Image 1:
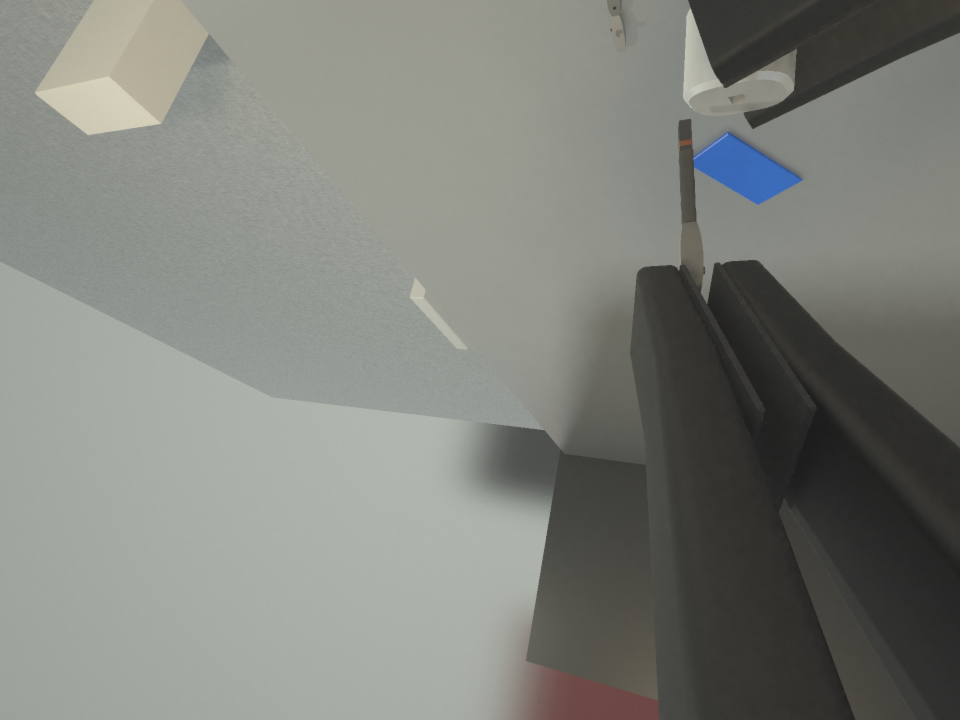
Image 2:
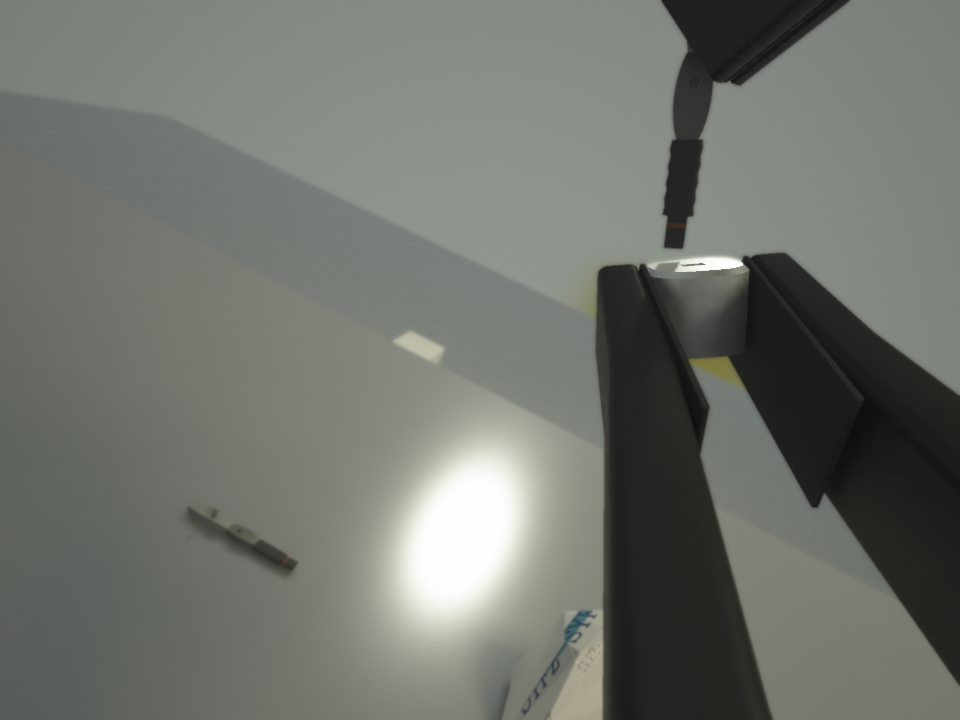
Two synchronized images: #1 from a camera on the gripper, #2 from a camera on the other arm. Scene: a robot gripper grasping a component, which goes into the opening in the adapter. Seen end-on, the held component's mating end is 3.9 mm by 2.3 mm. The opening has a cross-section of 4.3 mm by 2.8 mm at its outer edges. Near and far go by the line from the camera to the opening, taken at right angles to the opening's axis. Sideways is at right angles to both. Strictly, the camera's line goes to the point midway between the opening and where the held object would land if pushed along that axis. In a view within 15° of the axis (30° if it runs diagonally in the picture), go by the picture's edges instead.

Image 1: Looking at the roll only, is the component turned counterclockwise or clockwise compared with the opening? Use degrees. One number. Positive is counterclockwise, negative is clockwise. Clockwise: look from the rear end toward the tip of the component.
-20
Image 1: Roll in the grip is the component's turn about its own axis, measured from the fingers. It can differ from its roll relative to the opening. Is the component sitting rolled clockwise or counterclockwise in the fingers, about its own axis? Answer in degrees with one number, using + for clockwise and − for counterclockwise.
-12
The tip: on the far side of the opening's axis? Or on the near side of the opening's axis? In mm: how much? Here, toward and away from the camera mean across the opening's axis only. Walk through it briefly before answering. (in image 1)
Image 1: tip at (684, 123), opening at (738, 99)
Image 2: tip at (673, 247), opening at (692, 264)
Let g be the gap along the axis, d the offset away from image 1's camera, and s the offset to the right in image 1
s ≈ -9.6 mm
In image 1 it looks 3.2 mm out along the axis: 0.94 g + 0.33 d + 0.01 s = 3.2
In image 2 it looks -3.8 mm across the axis (right is positive): -1.0 d + 0.04 s = -3.8
Solving: g = 2.3 mm, d = 3.4 mm
Answer: 3.4 mm to the far side
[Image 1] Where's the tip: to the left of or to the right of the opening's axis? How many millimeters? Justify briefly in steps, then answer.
Tip at (684, 123), opening at (738, 99)
Gap along the axis ≈ 2.3 mm
Pushed straight in, it lands at (684, 111)
Its miss has a component of 53.2 px left
Scale that way ≈ 5.52 px/mm
Offset = 53.2 / 5.52 = 9.6 mm
Answer: 9.6 mm left
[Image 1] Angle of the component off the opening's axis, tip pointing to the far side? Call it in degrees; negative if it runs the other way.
+6
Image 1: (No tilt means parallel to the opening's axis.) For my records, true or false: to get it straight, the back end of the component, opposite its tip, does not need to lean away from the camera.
False
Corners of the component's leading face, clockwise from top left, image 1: (678, 120), (691, 118), (689, 126), (677, 128)
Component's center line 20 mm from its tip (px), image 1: (688, 220)
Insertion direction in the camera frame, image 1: [0.01, -1.00, -0.09]
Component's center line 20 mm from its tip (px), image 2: (686, 144)
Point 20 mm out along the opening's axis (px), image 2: (695, 153)
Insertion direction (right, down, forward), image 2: [0.09, 0.95, 0.28]
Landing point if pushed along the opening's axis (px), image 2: (673, 259)
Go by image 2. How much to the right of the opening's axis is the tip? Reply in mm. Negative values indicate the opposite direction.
-3.7
